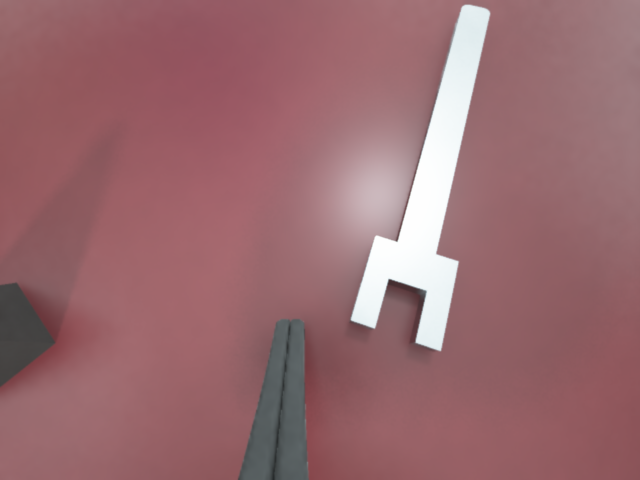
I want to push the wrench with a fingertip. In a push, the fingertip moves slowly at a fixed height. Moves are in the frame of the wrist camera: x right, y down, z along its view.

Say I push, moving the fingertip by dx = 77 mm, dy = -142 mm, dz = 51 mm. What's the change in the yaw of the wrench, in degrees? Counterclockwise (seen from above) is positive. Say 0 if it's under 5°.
0
